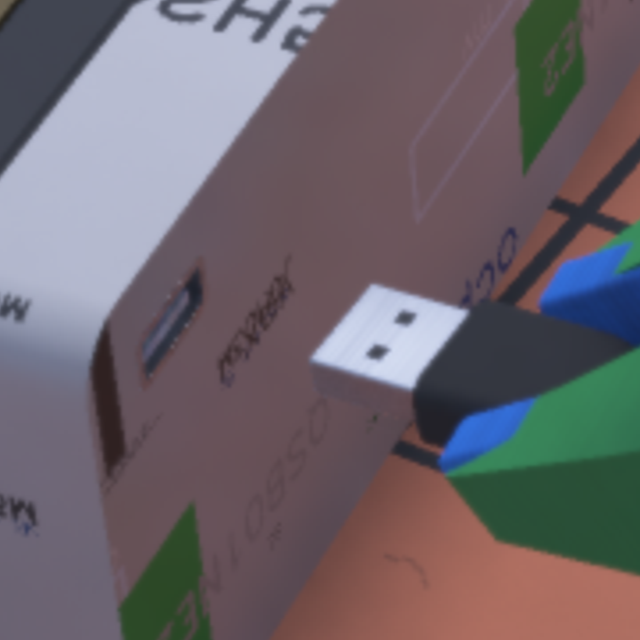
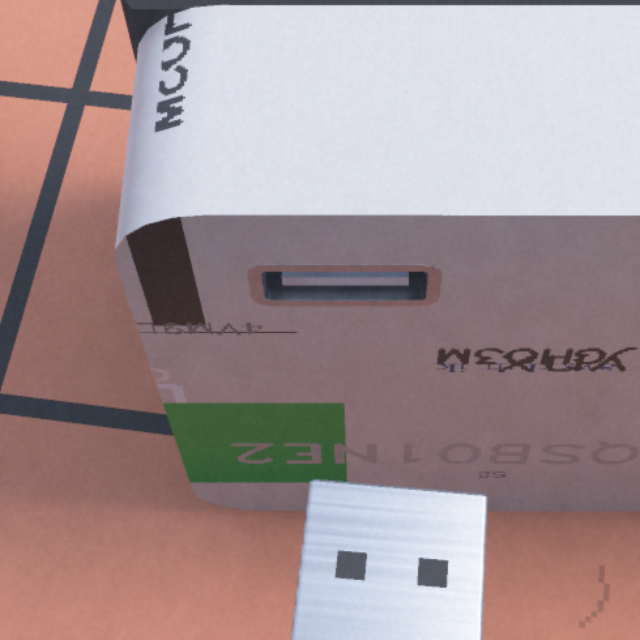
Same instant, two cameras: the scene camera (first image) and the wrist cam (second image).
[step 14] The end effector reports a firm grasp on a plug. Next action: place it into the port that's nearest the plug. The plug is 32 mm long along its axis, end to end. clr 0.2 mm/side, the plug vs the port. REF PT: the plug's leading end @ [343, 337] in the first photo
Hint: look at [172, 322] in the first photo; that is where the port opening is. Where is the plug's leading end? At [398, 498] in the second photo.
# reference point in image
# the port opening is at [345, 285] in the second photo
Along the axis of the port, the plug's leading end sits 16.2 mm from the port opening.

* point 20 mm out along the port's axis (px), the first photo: [362, 374]
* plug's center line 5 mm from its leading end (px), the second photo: [392, 570]
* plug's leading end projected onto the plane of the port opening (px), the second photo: [395, 284]
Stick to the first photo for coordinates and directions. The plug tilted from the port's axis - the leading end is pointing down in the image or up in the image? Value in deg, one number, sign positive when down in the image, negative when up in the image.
-0.9
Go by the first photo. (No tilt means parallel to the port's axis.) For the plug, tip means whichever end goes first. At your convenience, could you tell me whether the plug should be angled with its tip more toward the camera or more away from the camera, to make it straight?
Toward
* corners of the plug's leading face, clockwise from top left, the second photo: [309, 477], [488, 492], [483, 518], [311, 502]
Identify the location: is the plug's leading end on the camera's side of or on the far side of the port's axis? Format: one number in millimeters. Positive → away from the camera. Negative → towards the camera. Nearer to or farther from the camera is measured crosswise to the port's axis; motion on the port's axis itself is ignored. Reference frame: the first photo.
2.4
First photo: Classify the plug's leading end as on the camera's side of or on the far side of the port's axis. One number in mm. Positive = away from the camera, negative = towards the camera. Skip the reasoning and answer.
2.4
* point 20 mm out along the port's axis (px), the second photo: [342, 554]
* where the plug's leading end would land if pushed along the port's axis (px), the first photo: [189, 296]
